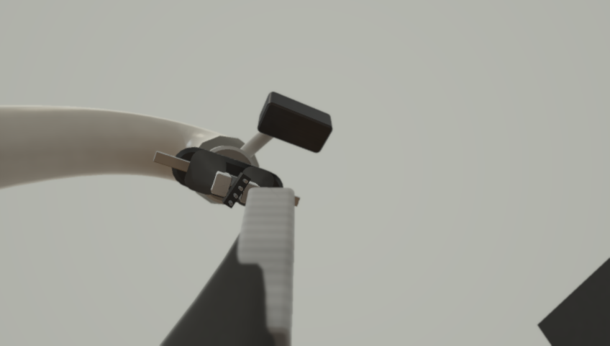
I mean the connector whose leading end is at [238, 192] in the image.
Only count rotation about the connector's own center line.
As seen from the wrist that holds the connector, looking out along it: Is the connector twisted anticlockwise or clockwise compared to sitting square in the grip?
anticlockwise
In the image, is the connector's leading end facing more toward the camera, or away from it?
toward
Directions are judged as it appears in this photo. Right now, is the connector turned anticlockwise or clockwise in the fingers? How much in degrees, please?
15.1° clockwise
